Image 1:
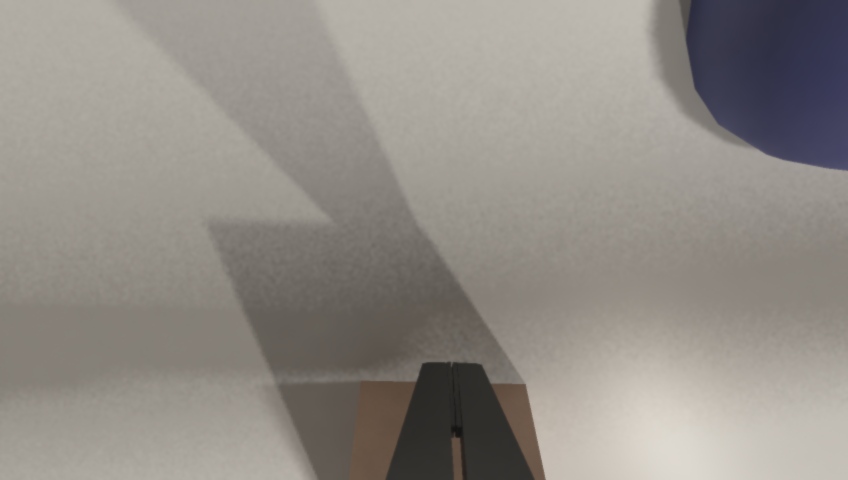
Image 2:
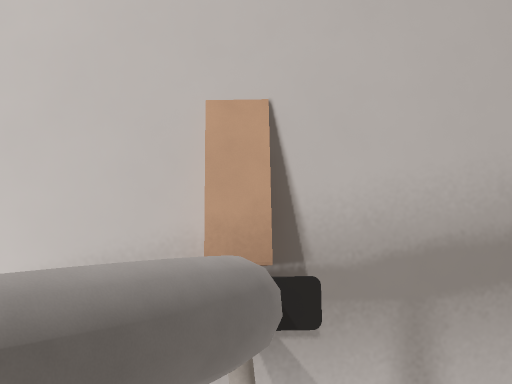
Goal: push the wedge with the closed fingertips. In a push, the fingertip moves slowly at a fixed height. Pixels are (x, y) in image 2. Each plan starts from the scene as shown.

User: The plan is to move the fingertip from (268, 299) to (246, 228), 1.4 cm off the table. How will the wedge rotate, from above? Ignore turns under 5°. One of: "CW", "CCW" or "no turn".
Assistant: no turn

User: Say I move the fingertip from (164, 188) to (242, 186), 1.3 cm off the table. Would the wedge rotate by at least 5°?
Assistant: Yes.

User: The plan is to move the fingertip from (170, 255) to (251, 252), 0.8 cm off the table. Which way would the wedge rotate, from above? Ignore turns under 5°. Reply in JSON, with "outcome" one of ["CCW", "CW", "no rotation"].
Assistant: {"outcome": "CCW"}

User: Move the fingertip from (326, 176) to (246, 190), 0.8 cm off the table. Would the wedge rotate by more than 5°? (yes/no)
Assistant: yes

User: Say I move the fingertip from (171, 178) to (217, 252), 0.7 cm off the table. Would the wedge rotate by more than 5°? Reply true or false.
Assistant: true

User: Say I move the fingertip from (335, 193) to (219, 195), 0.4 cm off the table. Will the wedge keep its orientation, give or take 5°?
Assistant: No.

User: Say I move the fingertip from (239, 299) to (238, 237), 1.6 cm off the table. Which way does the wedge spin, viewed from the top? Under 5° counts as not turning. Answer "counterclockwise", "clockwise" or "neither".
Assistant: neither

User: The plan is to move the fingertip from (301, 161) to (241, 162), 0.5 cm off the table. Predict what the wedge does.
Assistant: It slides, and turns counterclockwise by about 25° (seen from above).

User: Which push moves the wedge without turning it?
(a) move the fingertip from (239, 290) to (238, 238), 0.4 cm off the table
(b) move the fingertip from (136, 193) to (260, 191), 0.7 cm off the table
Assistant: (a)
